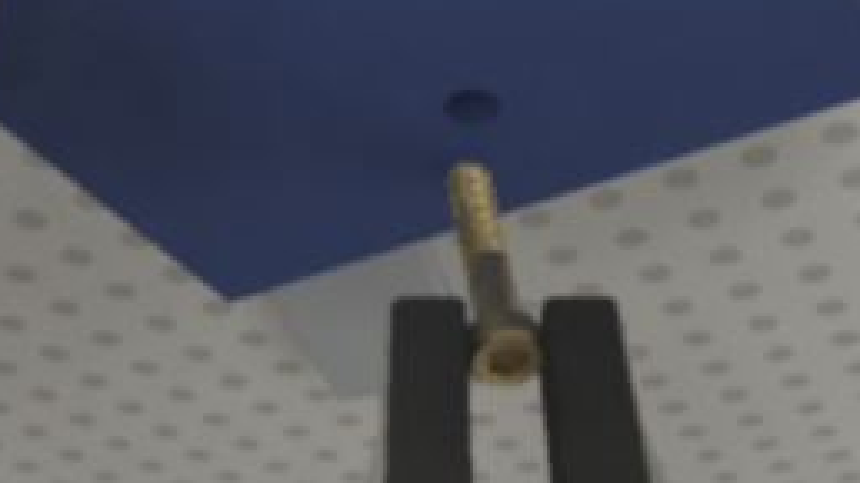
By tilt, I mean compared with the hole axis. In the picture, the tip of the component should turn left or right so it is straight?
right

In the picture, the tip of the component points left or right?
left

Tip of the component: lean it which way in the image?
Right

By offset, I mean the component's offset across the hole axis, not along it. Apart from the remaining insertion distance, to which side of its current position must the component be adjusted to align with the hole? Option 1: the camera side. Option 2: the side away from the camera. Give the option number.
1

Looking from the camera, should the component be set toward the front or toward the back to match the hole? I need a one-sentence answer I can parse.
It should be set toward the front.

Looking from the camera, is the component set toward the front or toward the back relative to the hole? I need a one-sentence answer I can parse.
It is set toward the back.

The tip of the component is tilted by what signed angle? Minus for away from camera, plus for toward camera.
-17.1°

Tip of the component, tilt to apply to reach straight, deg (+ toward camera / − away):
17.1°
